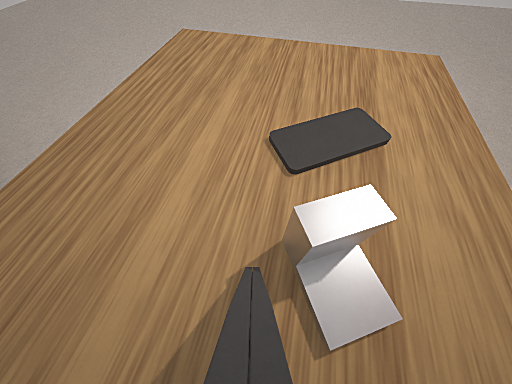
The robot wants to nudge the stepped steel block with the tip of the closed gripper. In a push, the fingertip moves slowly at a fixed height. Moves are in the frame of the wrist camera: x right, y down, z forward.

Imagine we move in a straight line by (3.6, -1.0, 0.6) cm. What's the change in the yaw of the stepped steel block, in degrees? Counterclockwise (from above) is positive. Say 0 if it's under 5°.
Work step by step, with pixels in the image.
The push goes from (252, 278) to (299, 261).
In the image, it goes mostly right.
The center of mass is at (332, 248). Projected to the push's height, it's at (327, 252).
The push's line passes through the center of mass.
Pushing right, through the center of mass, slides it with almost no turn.
Answer: 0

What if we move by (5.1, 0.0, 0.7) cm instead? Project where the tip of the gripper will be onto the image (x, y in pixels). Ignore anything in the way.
(318, 274)

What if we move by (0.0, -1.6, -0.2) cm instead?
(252, 257)
